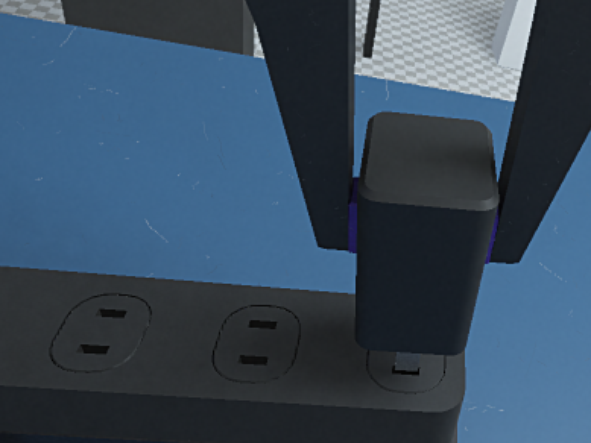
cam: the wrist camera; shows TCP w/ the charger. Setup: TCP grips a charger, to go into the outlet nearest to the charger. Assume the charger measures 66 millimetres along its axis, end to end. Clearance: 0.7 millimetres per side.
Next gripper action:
It's lined up and straight, so slide it straight in.
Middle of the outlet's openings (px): [406, 352]
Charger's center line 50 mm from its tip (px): [423, 214]
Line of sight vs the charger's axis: 38°
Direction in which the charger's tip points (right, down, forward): [-0.12, 0.70, 0.71]
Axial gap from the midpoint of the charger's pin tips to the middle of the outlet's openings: 1.3 mm
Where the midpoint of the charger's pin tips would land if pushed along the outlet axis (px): [406, 353]
